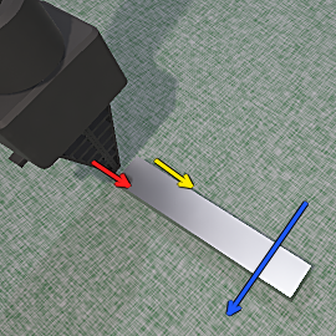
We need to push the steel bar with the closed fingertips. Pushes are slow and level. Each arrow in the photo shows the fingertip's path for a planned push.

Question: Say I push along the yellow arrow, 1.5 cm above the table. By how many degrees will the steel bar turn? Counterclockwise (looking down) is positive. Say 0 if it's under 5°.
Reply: 0
